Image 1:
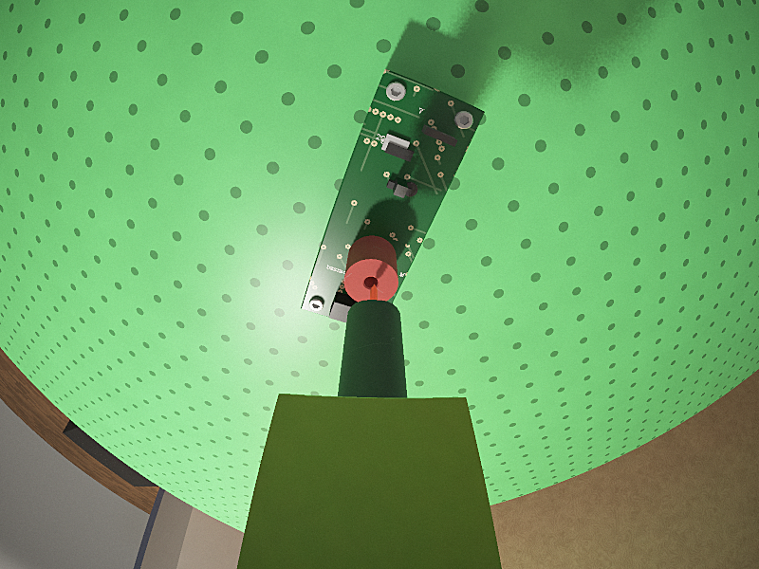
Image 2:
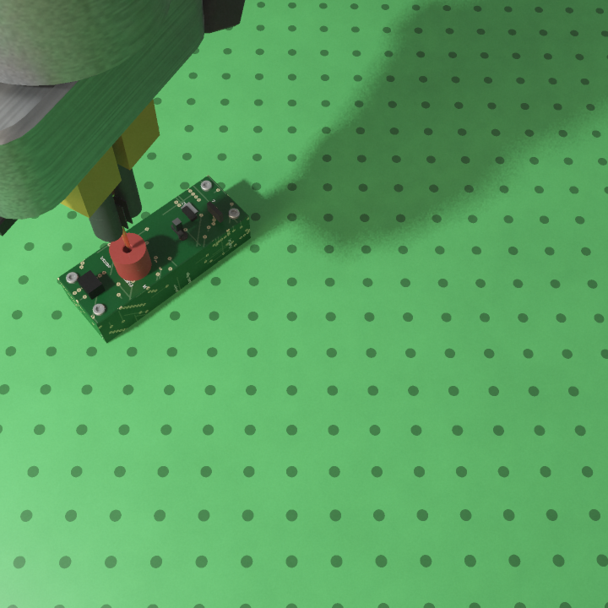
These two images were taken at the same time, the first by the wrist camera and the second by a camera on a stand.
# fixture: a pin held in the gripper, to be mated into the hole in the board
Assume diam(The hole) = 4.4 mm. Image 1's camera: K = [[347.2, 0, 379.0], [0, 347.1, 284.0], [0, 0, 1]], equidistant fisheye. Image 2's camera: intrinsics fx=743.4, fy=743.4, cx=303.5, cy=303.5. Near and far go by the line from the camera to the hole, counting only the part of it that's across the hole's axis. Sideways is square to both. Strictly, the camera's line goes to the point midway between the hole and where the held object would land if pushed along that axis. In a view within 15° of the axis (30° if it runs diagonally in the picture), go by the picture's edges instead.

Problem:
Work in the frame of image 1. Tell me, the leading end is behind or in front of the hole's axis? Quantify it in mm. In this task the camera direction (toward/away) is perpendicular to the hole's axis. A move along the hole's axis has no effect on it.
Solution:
0.1 mm in front
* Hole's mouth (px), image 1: [371, 282]
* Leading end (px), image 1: [374, 284]
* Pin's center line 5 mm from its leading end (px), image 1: [373, 293]
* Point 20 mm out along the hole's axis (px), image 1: [369, 323]
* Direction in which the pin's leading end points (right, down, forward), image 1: [0.00, -0.54, 0.84]
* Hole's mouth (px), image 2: [127, 248]
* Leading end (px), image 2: [128, 248]
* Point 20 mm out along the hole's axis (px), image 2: [119, 226]
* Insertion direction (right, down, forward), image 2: [-0.03, 0.43, 0.90]
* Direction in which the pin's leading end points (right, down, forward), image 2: [-0.03, 0.44, 0.90]
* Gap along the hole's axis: 1.0 mm
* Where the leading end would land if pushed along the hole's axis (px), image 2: [129, 249]
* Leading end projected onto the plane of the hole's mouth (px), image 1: [374, 282]
